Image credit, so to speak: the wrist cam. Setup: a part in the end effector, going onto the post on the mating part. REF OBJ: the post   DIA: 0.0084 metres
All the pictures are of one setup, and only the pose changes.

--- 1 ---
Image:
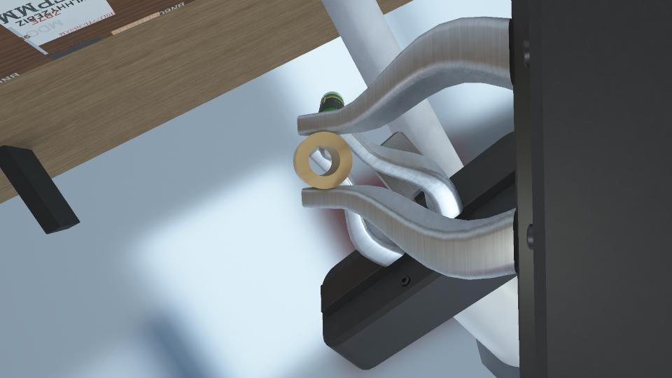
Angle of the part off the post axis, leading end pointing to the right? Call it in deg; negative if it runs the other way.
-8

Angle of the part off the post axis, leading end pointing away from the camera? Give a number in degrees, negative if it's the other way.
+19

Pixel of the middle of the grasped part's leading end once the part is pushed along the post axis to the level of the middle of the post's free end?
(319, 150)

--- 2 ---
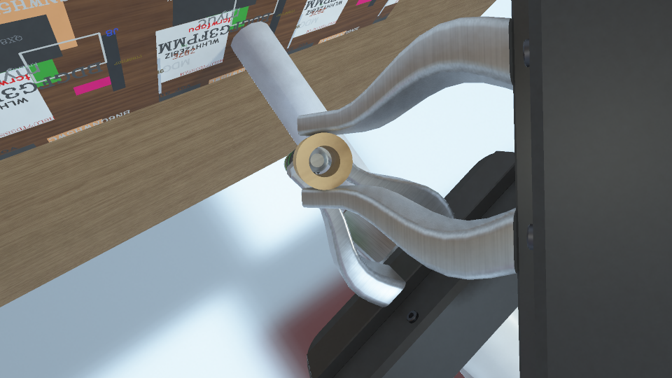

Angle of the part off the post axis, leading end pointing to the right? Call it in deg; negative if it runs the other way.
0

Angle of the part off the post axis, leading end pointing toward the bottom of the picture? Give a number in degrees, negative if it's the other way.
-2

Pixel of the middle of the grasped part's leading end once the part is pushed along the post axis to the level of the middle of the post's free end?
(317, 160)

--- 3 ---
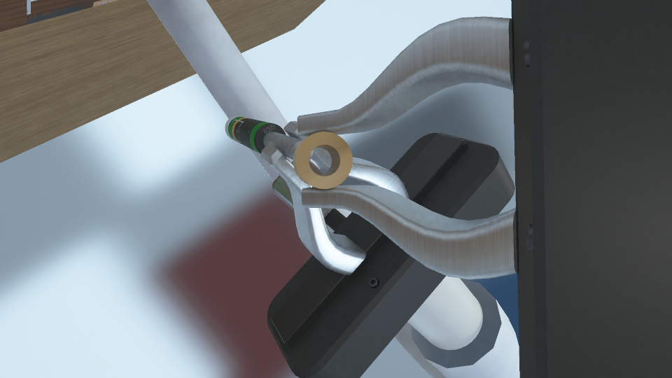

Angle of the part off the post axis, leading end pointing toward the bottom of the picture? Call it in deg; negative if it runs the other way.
+4

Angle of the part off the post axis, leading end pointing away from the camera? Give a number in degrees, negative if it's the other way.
+19

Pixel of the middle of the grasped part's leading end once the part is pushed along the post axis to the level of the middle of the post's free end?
(308, 157)

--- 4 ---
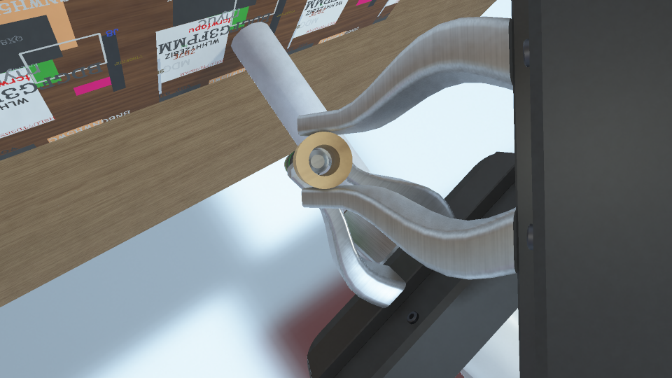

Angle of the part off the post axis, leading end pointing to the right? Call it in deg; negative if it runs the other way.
0

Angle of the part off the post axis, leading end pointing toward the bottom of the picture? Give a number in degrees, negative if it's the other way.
0

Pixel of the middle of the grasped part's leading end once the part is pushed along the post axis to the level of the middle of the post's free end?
(317, 161)

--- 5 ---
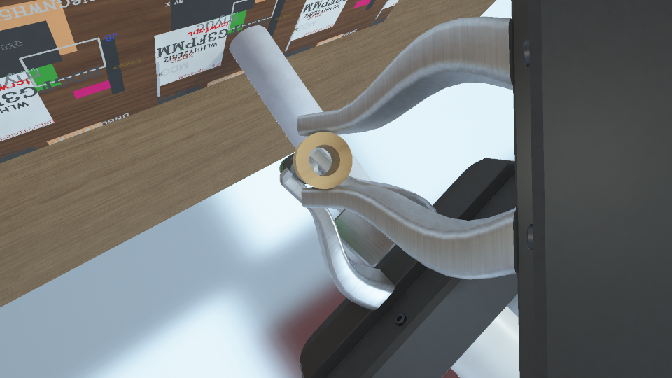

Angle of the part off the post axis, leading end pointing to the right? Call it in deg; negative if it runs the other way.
0

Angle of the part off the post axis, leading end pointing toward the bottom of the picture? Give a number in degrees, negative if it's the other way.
0

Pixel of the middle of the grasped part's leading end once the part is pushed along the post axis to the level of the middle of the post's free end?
(316, 161)

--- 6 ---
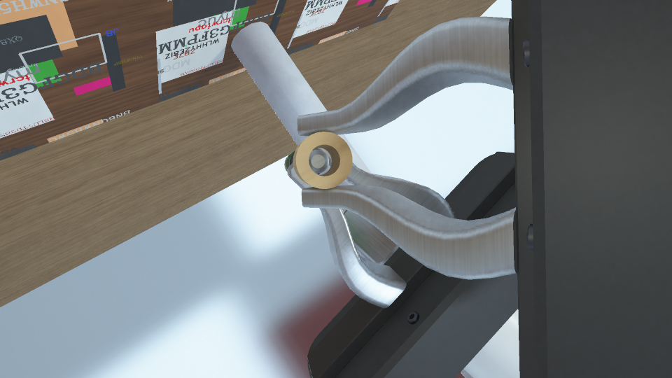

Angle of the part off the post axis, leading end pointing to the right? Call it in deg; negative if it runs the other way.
0

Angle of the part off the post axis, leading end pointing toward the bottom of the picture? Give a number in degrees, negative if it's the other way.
0

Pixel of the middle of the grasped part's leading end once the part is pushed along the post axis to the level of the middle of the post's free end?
(318, 161)

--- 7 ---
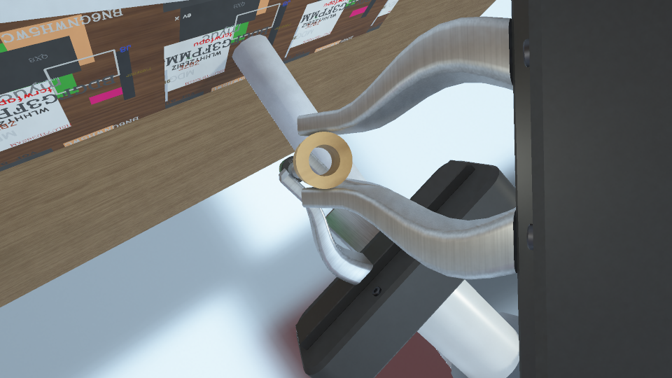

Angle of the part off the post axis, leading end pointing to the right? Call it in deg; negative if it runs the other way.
0

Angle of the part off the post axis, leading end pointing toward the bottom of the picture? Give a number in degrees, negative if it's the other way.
0

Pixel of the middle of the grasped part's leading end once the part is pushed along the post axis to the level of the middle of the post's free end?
(307, 162)
